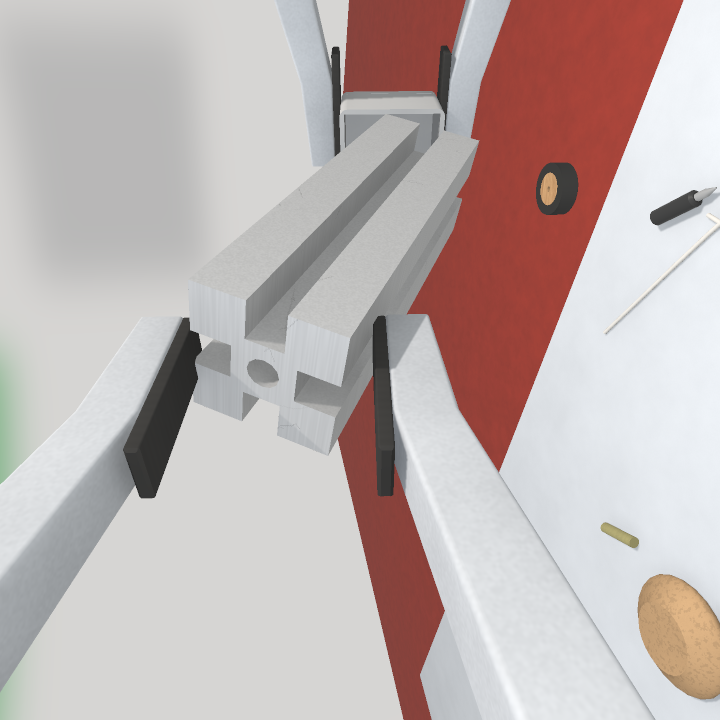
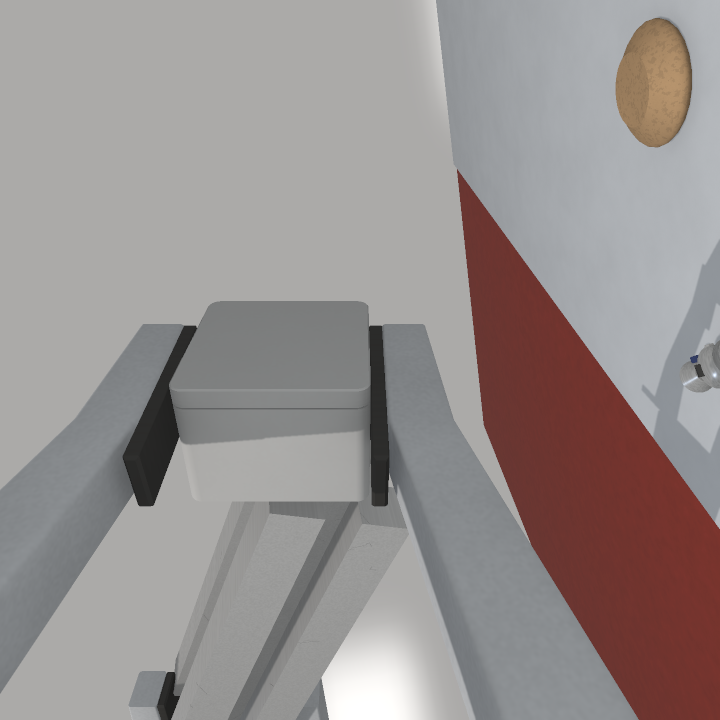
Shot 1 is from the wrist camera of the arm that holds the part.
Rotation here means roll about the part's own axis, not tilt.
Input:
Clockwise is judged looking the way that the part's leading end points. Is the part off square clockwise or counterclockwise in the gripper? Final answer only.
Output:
Clockwise
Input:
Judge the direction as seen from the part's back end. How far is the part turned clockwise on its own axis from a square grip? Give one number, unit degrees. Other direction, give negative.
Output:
10
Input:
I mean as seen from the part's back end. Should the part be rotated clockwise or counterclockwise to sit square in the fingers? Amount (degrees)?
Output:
10° counterclockwise
